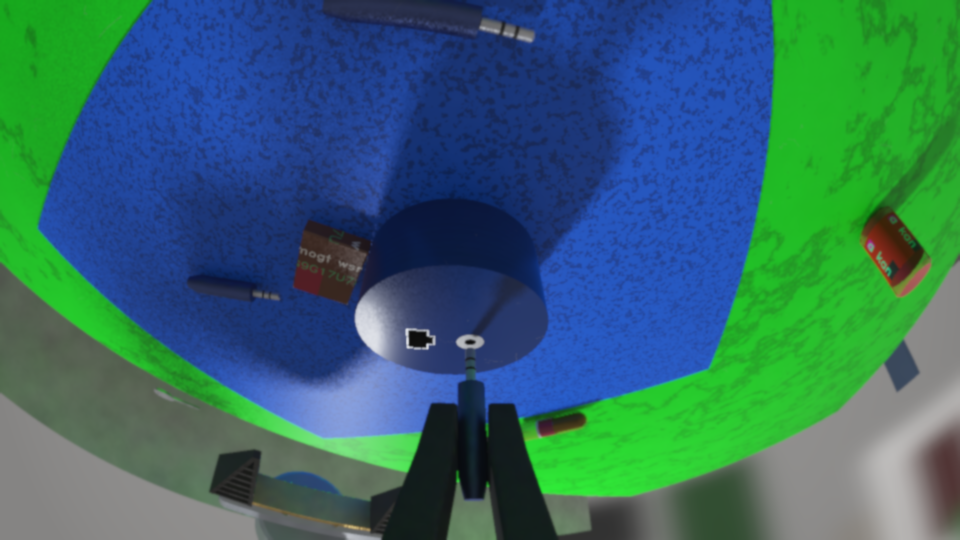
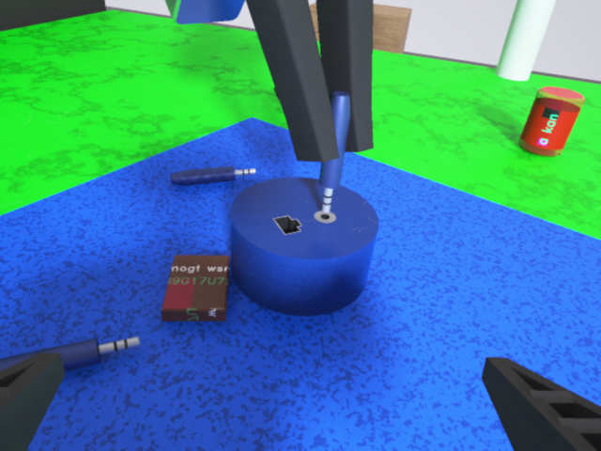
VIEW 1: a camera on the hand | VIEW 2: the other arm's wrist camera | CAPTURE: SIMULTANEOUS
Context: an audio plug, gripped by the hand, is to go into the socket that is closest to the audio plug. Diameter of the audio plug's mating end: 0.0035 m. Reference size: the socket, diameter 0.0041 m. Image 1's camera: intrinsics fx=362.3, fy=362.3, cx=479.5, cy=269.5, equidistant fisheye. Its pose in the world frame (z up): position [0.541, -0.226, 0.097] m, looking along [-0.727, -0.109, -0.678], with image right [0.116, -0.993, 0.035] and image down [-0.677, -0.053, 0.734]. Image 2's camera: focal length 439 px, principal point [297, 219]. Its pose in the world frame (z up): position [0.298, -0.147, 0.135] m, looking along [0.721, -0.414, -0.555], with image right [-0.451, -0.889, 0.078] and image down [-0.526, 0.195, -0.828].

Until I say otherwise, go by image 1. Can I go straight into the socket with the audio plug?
Yes. It's lined up and straight, so push it straight in.
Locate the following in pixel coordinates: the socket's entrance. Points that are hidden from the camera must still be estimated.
[470, 342]
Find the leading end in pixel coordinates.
[470, 349]
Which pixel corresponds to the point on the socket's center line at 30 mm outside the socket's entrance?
[472, 423]
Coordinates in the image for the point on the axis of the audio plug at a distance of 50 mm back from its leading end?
[473, 494]
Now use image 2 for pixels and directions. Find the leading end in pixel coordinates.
[325, 211]
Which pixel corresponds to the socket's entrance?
[325, 216]
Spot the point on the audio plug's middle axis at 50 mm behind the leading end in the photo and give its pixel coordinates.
[340, 98]
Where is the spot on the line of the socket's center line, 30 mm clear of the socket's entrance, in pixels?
[333, 154]
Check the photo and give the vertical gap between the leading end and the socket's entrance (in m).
0.0028 m
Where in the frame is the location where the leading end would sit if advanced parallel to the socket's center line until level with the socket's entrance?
[324, 216]
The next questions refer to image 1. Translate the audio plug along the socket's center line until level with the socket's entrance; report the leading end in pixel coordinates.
[469, 342]
